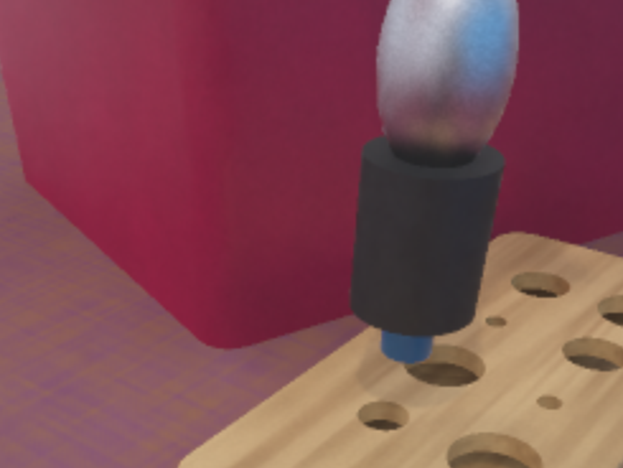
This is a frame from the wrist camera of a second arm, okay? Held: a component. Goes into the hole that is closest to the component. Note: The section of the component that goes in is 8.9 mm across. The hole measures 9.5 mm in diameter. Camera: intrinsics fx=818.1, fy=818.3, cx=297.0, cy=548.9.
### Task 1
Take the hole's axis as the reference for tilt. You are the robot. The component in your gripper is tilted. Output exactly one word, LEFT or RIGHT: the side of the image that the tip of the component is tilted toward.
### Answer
LEFT
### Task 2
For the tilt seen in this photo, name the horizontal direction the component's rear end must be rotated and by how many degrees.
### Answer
Left, 2°
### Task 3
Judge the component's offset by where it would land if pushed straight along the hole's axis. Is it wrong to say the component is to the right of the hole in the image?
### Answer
No
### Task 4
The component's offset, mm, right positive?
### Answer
2.8 mm
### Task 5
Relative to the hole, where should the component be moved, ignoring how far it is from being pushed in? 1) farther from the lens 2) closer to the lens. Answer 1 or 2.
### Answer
2
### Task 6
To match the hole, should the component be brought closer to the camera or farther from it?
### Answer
Closer
